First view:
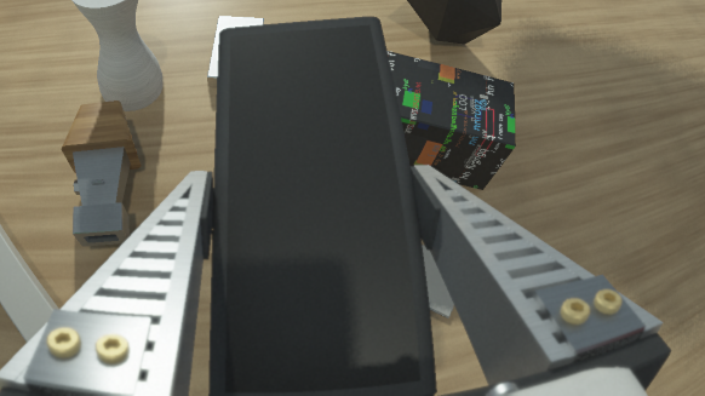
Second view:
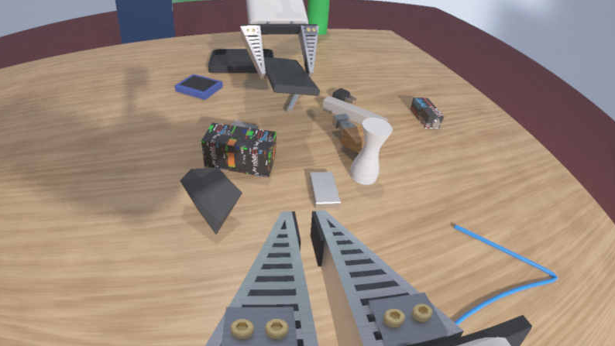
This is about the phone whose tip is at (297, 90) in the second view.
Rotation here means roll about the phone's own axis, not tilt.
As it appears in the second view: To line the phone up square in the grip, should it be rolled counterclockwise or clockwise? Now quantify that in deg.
Counterclockwise, 7°
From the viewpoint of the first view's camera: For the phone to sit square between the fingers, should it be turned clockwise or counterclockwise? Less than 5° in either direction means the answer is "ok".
Clockwise
